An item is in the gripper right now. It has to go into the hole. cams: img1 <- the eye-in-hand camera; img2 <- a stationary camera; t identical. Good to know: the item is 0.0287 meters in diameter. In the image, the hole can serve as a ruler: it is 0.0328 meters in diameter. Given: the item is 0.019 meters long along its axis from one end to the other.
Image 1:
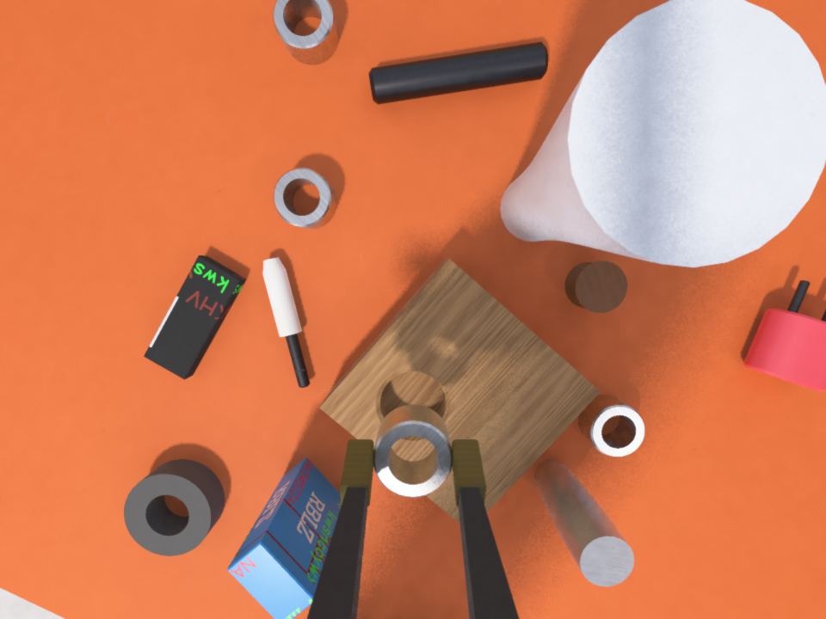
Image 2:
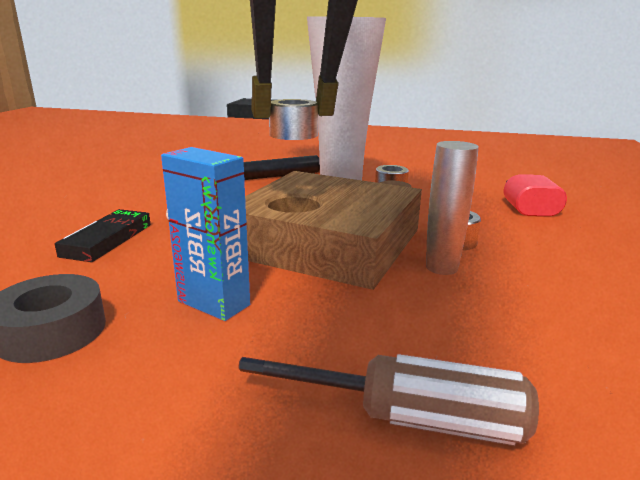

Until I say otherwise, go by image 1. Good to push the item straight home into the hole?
Yes. It's lined up and straight, so guide it straight in.
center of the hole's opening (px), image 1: (413, 404)
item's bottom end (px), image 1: (413, 439)
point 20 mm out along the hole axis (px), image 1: (413, 419)
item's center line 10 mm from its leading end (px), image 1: (413, 449)
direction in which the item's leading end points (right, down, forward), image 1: [0.00, -0.11, 0.99]
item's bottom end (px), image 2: (293, 135)
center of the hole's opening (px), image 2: (294, 202)
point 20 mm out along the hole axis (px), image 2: (294, 171)
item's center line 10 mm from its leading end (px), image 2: (293, 117)
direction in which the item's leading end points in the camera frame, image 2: [-0.02, 0.92, 0.40]
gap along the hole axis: 42.3 mm
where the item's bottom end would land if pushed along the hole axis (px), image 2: (294, 202)
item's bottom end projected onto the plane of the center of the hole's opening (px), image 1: (412, 405)
